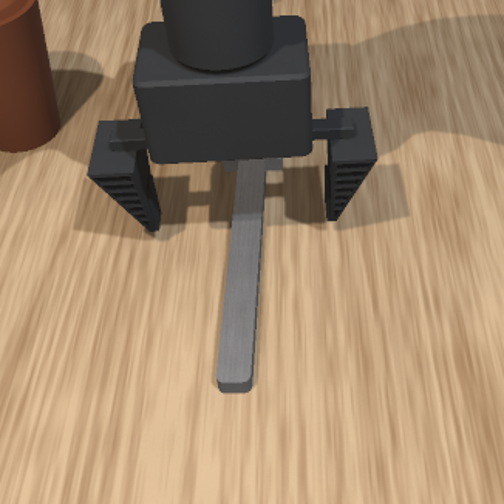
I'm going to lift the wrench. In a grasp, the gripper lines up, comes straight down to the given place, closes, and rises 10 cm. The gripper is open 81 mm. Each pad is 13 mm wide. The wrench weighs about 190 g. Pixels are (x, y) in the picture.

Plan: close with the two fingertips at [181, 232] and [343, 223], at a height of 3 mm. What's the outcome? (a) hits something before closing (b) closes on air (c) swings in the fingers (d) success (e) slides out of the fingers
d
